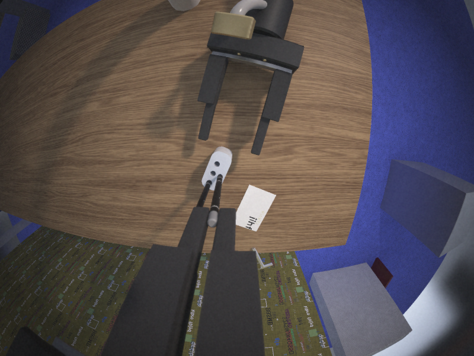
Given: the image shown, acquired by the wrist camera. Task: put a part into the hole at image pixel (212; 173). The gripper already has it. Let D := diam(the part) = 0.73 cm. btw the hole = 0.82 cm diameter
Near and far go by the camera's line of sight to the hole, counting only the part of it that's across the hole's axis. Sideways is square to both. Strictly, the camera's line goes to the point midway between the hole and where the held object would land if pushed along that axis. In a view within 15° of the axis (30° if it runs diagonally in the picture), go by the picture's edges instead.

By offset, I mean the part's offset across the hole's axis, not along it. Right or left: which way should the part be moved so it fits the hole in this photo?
left

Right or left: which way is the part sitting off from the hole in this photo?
right

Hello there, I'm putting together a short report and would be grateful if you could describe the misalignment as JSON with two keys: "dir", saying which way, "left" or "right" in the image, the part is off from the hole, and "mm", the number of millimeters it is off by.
{"dir": "right", "mm": 10.7}

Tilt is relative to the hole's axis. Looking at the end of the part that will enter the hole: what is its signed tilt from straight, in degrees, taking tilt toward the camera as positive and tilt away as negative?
-4°

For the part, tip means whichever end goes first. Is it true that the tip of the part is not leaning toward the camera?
Yes

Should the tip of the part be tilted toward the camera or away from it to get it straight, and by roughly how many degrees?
Toward the camera, 4°

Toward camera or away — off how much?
4.2 mm toward the camera.

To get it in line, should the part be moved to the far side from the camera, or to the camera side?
To the far side from the camera, 4.2 mm.

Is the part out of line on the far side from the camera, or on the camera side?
On the camera side, 4.2 mm.
